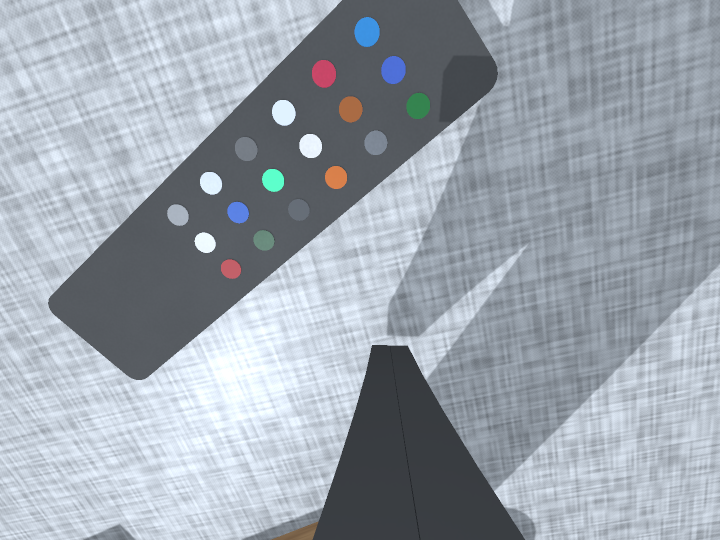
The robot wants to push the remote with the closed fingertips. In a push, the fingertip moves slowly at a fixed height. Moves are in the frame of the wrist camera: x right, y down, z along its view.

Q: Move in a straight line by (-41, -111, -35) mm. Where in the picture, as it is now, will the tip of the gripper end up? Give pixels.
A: (255, 5)

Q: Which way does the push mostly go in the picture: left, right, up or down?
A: up

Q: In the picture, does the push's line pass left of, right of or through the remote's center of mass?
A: Right of it

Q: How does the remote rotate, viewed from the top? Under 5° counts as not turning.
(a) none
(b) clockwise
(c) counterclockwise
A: c
